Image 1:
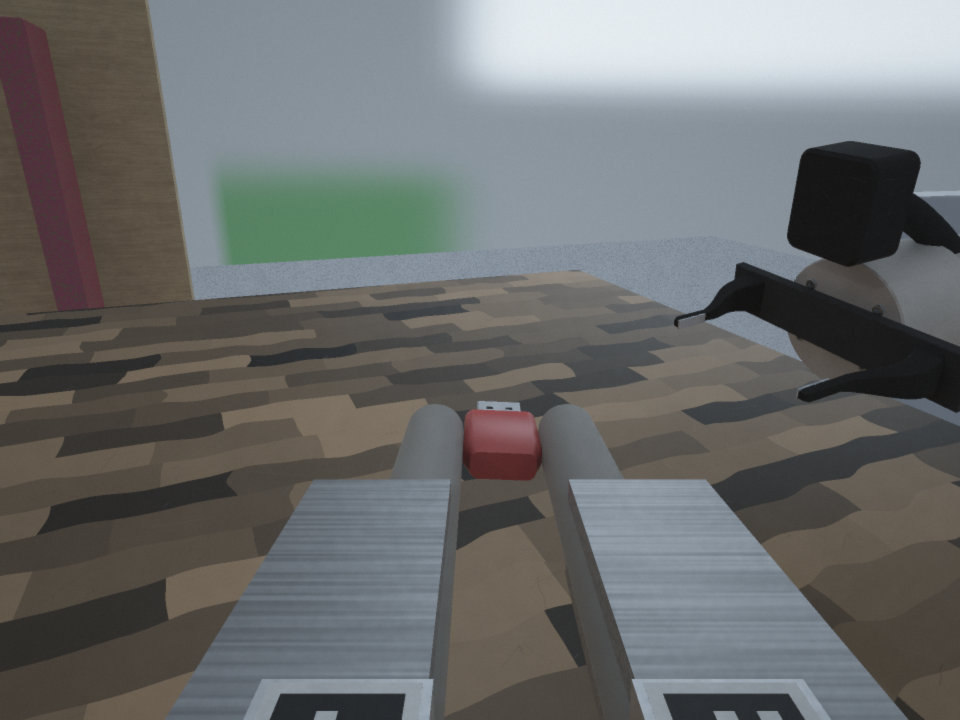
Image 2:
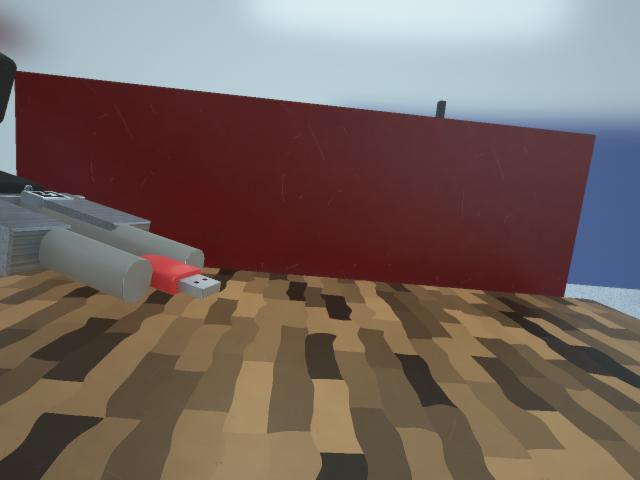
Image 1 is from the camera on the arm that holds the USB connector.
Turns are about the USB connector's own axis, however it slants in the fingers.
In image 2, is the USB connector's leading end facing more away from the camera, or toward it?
toward

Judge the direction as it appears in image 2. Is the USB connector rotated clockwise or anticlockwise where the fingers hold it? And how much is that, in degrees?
anticlockwise, 3°

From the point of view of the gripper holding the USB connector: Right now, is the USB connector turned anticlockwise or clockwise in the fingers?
clockwise

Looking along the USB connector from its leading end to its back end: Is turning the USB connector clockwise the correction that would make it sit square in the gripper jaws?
yes

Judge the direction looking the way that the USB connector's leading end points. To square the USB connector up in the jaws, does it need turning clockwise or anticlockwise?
anticlockwise
